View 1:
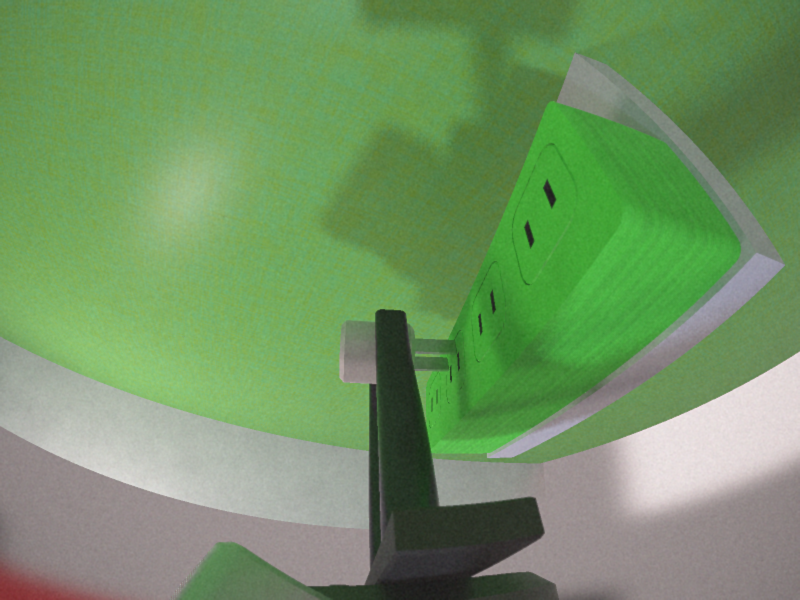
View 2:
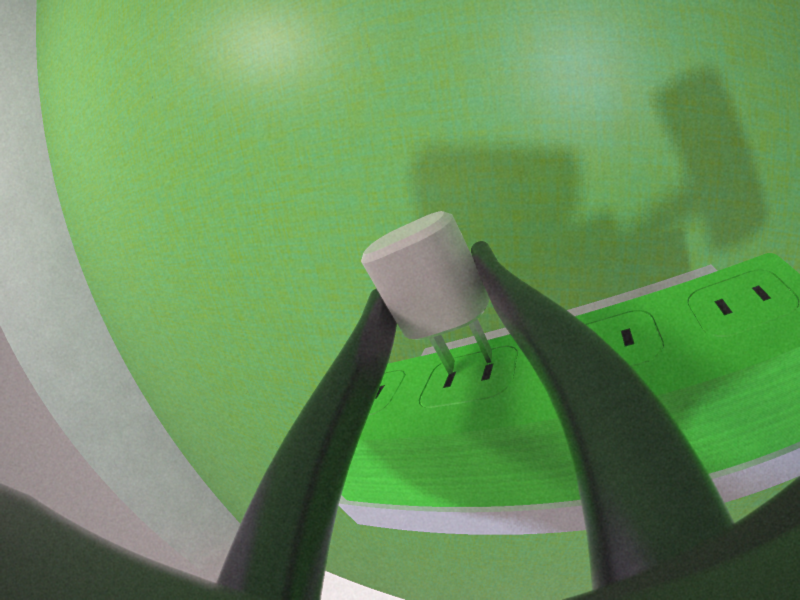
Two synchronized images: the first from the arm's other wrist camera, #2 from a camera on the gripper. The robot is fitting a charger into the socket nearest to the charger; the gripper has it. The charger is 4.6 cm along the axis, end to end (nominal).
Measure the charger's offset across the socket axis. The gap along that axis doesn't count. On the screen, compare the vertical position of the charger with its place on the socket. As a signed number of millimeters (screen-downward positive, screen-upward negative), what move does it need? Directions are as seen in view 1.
+4.8 mm

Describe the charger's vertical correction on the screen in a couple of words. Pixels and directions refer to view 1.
Move it down

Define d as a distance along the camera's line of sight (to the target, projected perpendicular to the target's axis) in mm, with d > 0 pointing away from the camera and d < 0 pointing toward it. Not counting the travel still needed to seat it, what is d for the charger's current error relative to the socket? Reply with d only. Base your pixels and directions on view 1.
2.4

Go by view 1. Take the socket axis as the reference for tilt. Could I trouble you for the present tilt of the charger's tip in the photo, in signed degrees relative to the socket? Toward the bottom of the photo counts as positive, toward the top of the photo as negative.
-2°

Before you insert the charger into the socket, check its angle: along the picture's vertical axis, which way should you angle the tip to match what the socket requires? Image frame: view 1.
Down

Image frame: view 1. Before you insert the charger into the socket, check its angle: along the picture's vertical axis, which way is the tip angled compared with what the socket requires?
Up

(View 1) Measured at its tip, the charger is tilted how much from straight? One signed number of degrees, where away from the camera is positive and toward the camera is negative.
+3°
